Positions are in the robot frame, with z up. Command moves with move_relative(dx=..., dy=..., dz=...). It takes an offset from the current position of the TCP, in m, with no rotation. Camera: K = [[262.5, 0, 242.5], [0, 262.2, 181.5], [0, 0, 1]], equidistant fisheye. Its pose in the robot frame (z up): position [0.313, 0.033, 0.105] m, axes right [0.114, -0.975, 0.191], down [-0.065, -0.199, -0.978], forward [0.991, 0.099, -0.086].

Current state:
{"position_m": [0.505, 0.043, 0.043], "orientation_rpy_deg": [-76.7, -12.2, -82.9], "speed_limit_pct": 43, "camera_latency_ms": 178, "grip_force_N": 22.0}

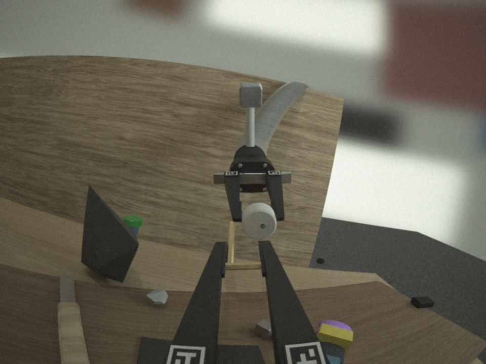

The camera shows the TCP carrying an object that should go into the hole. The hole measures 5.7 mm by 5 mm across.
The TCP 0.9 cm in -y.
move_relative(dx=0.000, dy=-0.009, dz=0.000)
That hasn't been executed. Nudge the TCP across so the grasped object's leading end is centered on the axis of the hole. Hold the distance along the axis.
move_relative(dx=0.004, dy=-0.027, dz=0.002)
